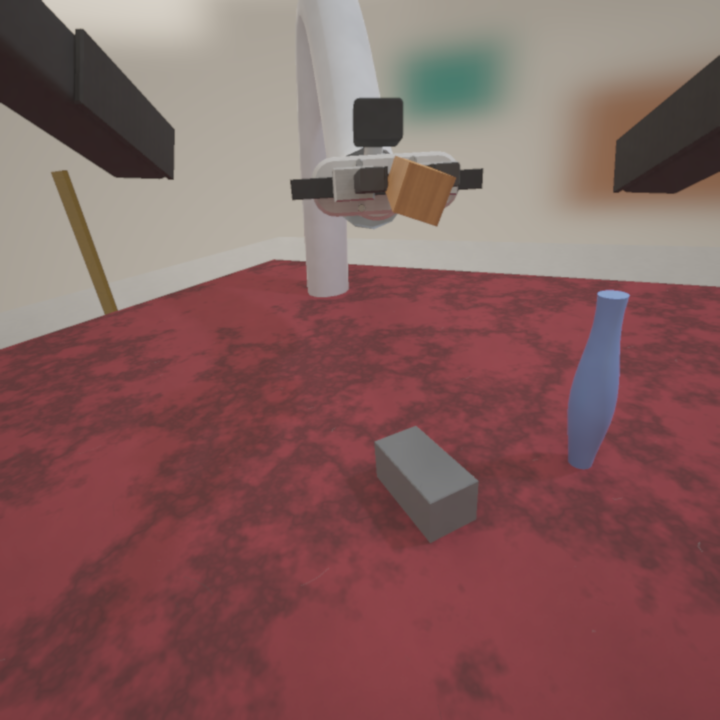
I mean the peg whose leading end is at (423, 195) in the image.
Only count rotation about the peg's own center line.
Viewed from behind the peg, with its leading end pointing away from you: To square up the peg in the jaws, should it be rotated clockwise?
yes
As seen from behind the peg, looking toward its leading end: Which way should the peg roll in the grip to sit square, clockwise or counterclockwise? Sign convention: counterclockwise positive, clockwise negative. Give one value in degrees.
-20
